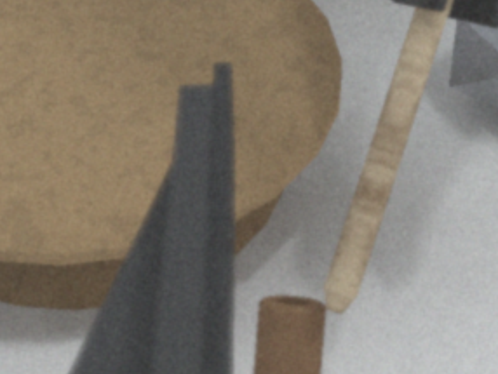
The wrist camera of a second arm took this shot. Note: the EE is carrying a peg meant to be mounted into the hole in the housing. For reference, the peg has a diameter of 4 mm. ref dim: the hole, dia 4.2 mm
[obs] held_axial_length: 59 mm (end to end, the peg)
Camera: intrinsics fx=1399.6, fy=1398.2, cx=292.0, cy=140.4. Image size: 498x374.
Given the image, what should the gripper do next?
Tilt the peg's tail end 13° to the left and 18° toward the viewer, pivoting on its leading end. Move the peg 4.9 mm to the left and 6.1 mm away from the viewer. Then push it straight in.

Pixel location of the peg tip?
(334, 311)

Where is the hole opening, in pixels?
(292, 301)

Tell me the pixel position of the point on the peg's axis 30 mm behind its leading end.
(411, 73)

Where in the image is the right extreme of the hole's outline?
(310, 303)

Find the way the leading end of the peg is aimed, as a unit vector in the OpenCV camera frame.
[-0.32, 0.92, -0.22]

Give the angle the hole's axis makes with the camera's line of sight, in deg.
79°

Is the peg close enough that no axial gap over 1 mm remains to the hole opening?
yes

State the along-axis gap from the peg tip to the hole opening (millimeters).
0.5 mm

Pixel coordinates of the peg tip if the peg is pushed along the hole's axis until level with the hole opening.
(333, 315)

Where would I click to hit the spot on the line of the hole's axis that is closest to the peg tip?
(293, 297)
